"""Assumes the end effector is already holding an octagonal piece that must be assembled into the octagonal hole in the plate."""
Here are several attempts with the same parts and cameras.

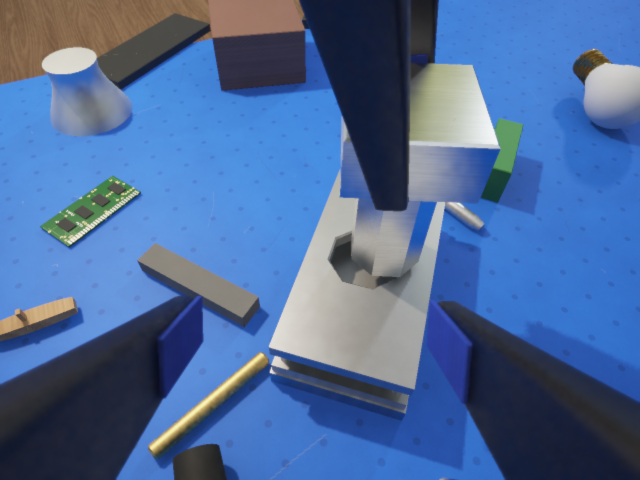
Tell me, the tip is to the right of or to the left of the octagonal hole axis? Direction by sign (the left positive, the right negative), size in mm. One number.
-8.8

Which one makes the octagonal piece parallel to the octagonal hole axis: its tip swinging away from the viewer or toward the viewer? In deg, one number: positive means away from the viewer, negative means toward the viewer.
0
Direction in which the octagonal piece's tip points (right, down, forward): [-0.02, 0.63, 0.77]

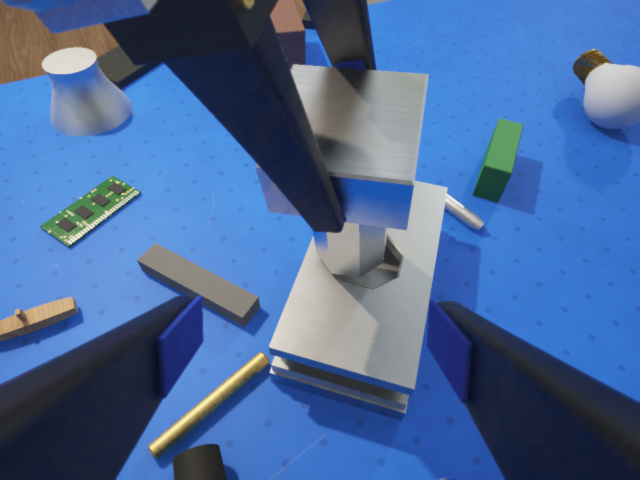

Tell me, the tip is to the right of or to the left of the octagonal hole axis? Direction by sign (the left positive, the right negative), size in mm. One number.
8.4

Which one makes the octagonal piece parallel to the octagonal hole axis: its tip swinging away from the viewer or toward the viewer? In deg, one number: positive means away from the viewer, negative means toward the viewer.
-9
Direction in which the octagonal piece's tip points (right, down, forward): [0.08, 0.52, 0.85]

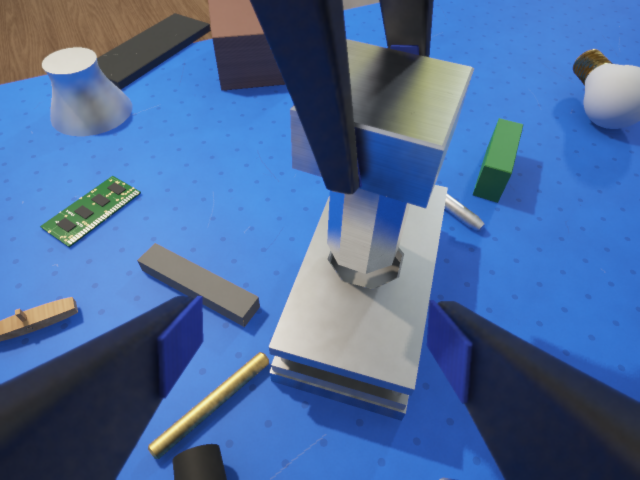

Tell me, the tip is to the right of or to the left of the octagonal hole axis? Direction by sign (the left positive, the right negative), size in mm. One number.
2.5

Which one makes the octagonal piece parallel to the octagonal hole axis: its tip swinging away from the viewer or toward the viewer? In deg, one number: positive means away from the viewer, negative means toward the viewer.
0
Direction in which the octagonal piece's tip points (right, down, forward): [-0.02, 0.63, 0.78]

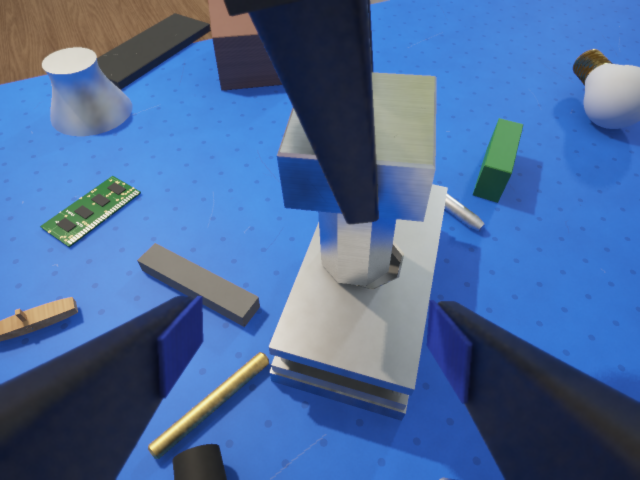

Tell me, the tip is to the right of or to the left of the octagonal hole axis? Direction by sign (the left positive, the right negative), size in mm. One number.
5.1

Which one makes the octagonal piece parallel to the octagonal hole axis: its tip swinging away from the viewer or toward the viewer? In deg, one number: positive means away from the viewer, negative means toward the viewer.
-2
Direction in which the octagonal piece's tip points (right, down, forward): [0.04, 0.61, 0.79]

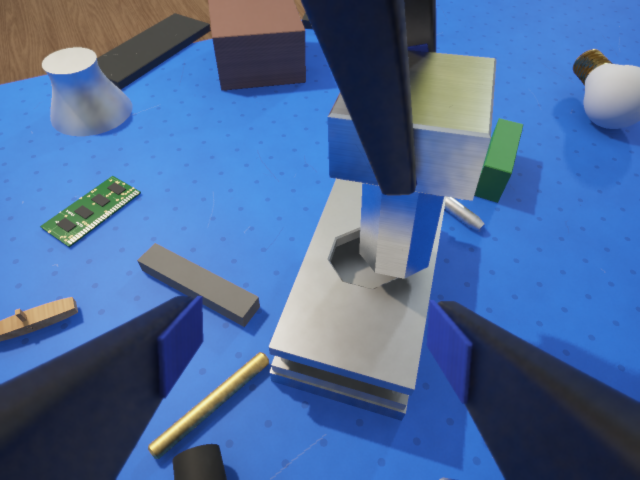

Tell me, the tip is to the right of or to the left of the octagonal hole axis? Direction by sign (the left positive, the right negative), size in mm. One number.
-14.5

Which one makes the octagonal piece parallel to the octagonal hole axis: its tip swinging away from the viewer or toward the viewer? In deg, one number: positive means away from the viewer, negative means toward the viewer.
2
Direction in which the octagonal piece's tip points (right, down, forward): [0.04, 0.67, 0.74]

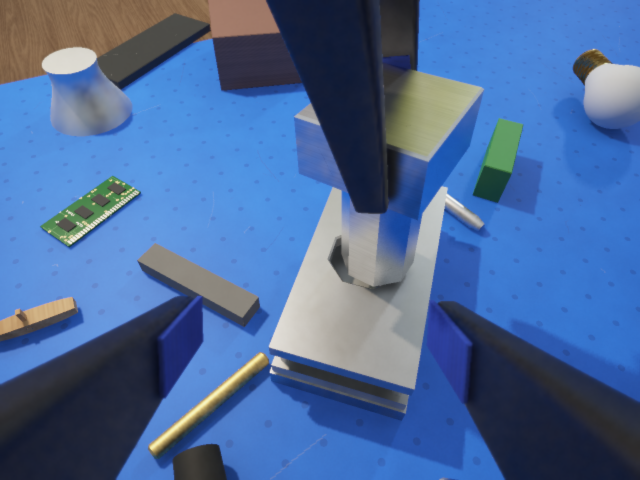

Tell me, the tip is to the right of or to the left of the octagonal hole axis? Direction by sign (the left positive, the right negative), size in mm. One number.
-6.0

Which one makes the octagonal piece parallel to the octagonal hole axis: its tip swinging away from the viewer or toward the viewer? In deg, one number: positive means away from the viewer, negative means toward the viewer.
3
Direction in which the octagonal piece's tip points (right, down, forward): [0.03, 0.68, 0.73]

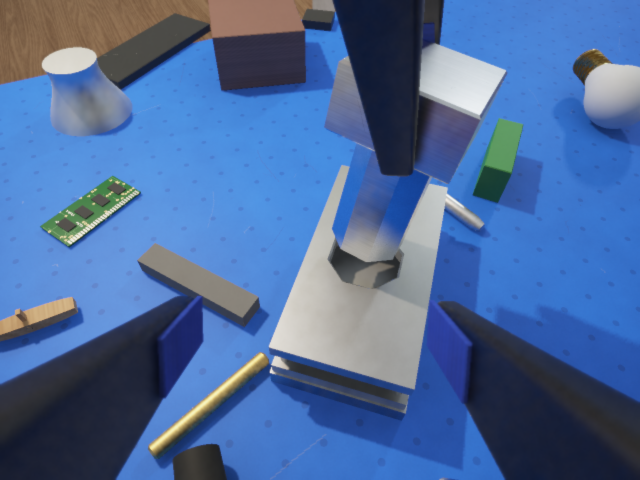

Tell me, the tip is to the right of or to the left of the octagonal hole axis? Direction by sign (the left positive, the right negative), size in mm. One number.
1.4

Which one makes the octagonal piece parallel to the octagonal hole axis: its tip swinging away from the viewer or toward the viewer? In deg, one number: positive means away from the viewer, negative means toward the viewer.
8
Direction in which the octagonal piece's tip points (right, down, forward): [-0.19, 0.70, 0.68]

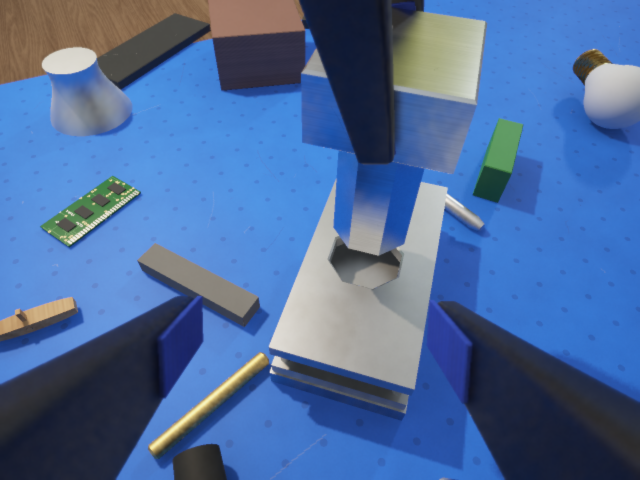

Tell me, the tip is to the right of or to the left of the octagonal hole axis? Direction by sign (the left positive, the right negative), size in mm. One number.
0.0

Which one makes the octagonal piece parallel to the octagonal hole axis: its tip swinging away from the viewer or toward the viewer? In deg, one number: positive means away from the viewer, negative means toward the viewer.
0
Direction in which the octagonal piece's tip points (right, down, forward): [-0.02, 0.63, 0.78]
